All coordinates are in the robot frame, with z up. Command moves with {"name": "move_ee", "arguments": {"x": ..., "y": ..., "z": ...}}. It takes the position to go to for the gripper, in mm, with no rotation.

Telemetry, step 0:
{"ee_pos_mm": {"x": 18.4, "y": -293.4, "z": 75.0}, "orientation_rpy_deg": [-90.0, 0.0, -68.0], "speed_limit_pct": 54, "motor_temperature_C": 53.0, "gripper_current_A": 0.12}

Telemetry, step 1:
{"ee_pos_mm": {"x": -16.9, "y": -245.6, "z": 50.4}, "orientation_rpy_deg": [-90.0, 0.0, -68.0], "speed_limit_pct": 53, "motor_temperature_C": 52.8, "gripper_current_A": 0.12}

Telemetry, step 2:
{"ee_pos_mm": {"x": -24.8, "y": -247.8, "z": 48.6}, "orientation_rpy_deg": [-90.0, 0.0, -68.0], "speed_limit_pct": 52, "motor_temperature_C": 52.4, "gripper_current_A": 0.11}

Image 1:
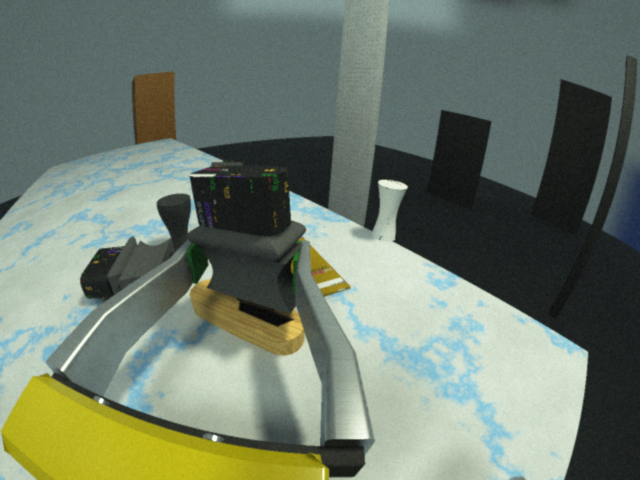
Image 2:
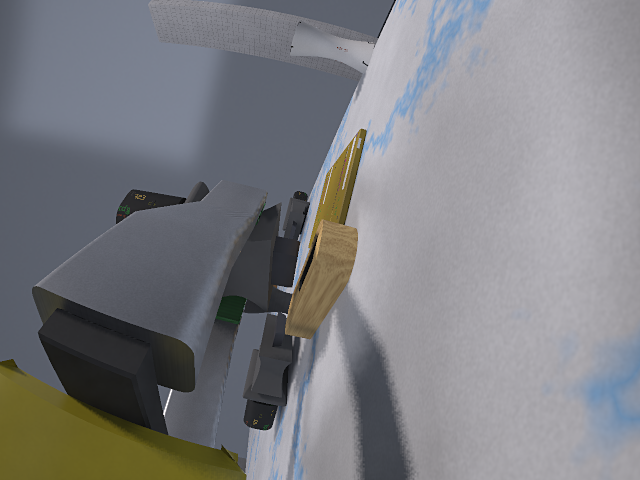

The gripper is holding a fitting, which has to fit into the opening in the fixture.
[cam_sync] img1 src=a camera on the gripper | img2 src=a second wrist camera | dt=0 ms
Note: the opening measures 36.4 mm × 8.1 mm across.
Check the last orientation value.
[-90.0, 0.0, -68.0]

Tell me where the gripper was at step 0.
{"x": 18.4, "y": -293.4, "z": 75.0}

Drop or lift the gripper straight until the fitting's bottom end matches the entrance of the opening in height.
{"name": "move_ee", "arguments": {"x": -24.8, "y": -247.8, "z": 44.2}}
